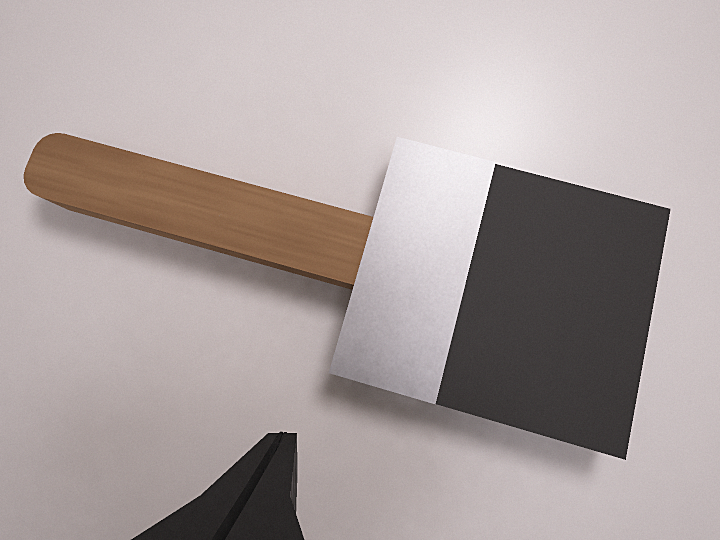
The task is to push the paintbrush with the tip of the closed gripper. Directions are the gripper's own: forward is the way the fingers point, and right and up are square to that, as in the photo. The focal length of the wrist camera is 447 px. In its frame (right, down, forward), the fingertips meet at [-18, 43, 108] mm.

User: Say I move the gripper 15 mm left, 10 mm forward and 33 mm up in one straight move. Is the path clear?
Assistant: Yes
